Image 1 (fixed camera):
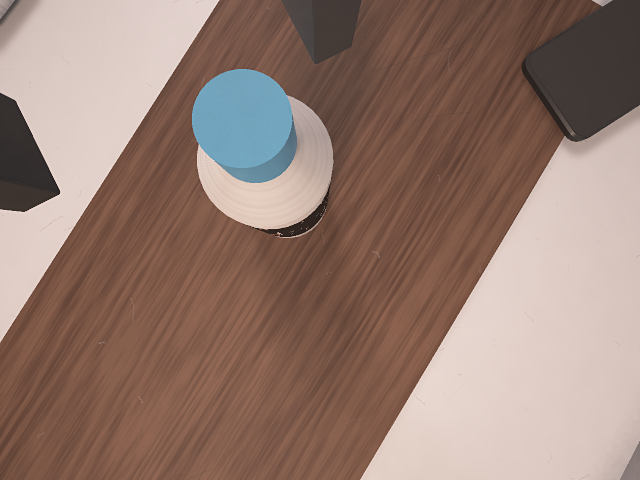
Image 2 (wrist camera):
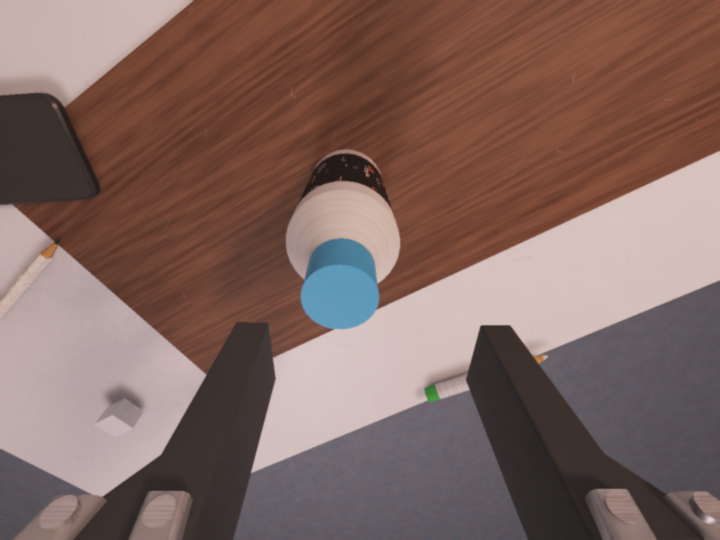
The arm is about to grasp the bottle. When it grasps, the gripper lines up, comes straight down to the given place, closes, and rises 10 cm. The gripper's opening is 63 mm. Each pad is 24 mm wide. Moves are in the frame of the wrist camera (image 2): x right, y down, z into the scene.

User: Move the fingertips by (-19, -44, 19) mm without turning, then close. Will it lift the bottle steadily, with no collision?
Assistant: No

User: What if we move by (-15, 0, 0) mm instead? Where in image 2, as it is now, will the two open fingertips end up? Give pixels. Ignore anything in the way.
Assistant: (224, 352) and (425, 354)

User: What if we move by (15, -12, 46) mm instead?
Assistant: (333, 300) and (471, 302)
